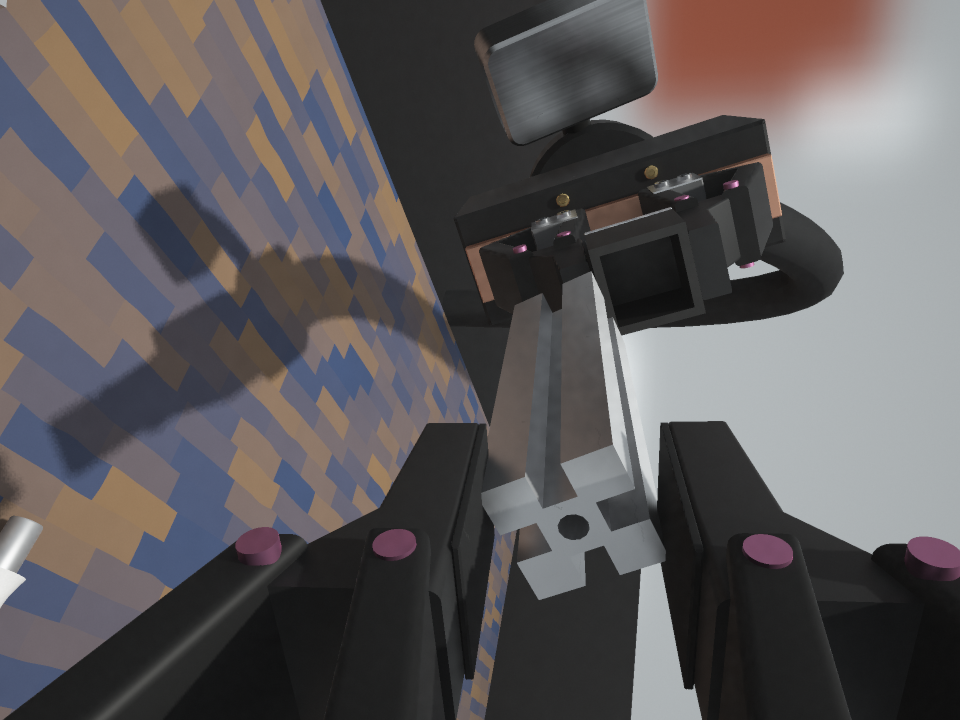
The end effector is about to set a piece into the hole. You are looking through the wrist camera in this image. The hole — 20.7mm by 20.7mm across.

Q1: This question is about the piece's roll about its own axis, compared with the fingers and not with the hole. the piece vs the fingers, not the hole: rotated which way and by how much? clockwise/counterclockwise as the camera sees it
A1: counterclockwise, 23.3°

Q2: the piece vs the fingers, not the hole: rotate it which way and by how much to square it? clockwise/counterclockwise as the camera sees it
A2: clockwise, 23.3°

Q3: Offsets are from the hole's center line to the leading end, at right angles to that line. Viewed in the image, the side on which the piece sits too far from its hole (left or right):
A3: Left

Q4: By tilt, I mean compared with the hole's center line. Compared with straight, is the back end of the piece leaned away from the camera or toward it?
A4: Away from the camera

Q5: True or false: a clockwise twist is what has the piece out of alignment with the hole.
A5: False

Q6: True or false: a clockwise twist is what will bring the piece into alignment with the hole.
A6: True
